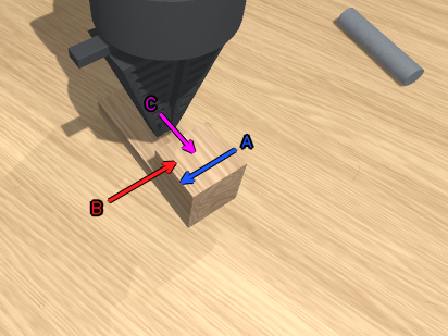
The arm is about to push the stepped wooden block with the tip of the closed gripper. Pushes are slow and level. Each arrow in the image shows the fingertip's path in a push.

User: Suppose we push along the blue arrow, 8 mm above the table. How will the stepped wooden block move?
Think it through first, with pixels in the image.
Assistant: The push goes from (234, 150) to (182, 181).
In the image, it goes mostly left.
The center of mass is at (175, 154). Projected to the push's height, it's at (175, 160).
The push's line passes below the center of mass.
Pushing left, below the center of mass, turns it clockwise.
Answer: It slides, and turns clockwise by about 35° (seen from above).
